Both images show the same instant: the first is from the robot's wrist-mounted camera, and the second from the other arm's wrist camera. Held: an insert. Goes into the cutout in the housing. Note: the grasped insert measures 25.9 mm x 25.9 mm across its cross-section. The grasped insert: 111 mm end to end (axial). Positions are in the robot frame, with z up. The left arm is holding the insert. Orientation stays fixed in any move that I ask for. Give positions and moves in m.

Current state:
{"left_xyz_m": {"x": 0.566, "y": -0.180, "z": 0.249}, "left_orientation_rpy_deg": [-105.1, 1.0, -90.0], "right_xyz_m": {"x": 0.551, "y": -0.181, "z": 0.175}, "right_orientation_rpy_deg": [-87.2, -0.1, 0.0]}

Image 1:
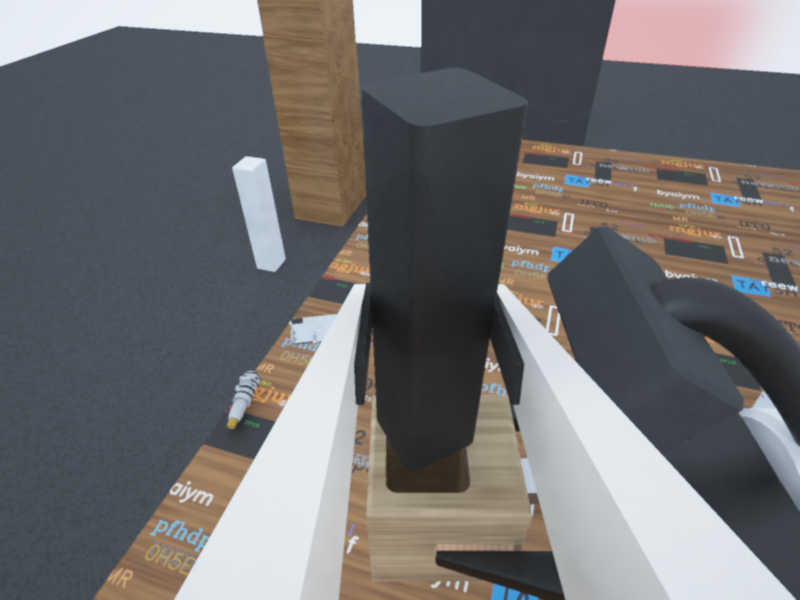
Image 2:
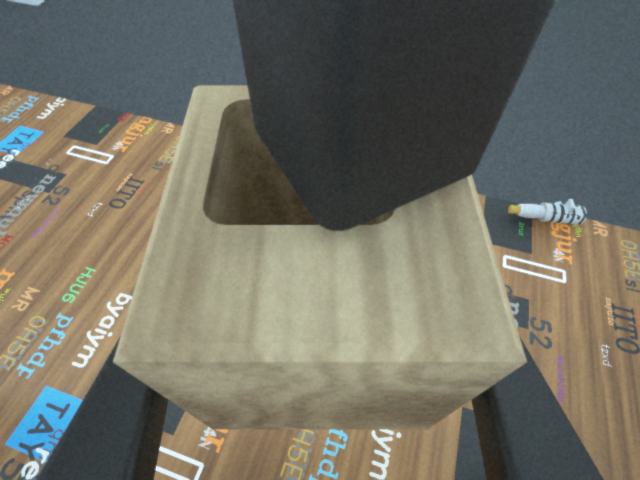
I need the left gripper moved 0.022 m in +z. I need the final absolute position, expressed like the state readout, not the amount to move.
{"x": 0.566, "y": -0.180, "z": 0.271}
